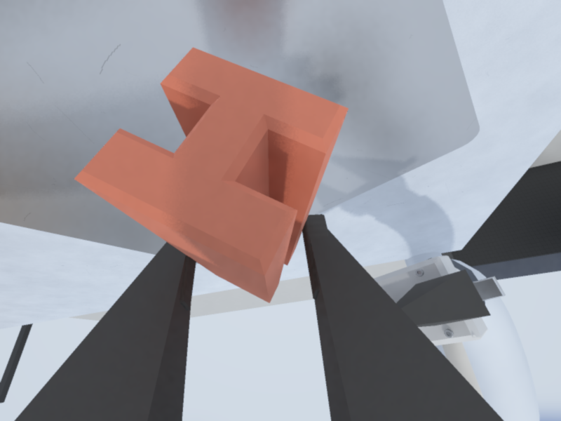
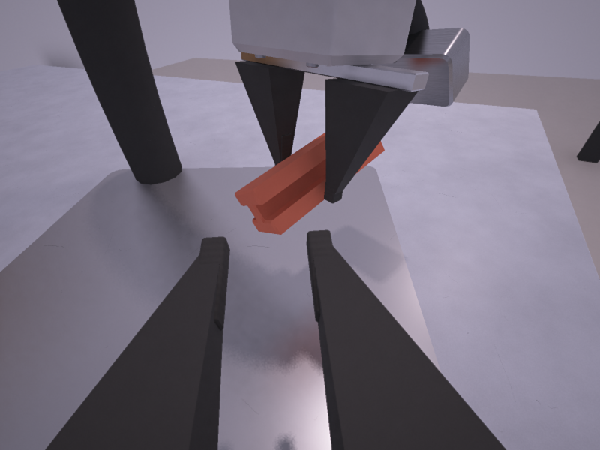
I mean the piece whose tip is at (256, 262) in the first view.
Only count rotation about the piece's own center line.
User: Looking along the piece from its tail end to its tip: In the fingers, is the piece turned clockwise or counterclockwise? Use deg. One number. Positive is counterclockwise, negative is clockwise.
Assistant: -31
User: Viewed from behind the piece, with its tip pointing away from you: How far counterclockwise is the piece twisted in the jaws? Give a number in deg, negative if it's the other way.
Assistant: -31
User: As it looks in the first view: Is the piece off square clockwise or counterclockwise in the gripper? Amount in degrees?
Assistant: clockwise, 31 deg
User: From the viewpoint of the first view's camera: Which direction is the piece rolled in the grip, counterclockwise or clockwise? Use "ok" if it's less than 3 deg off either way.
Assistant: clockwise
